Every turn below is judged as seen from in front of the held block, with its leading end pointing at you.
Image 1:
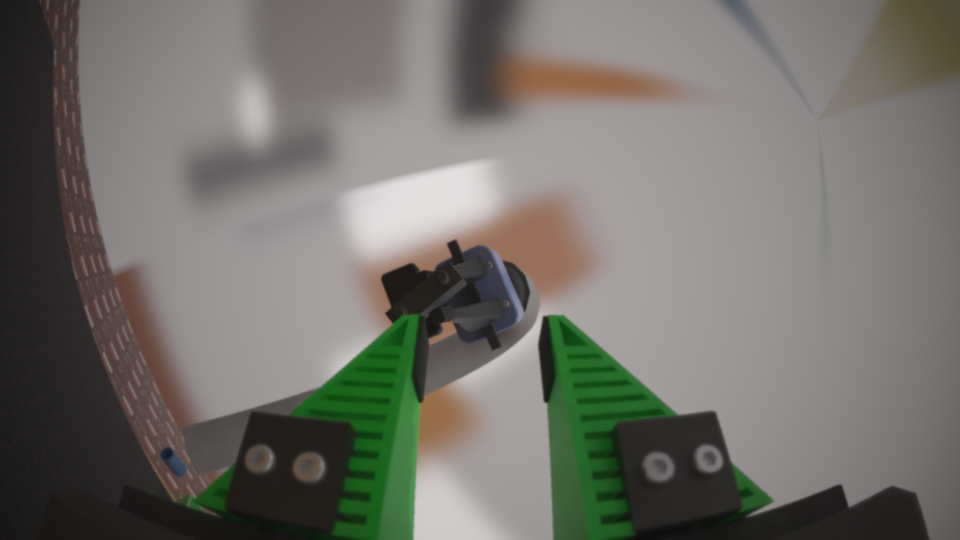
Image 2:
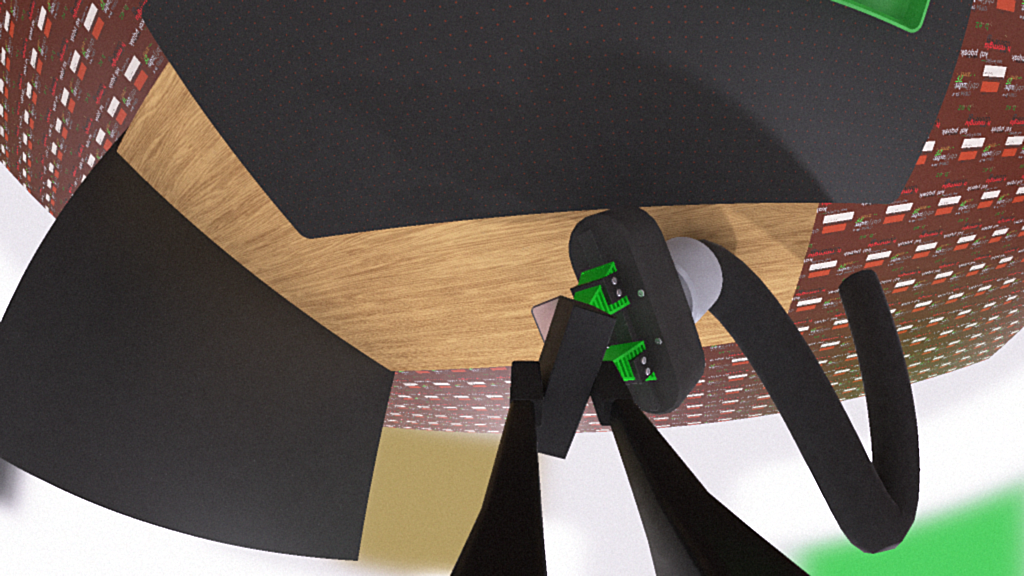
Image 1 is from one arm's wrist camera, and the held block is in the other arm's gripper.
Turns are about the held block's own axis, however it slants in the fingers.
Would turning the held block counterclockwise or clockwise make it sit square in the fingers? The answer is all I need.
clockwise

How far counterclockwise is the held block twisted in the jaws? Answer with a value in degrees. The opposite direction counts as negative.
16.5
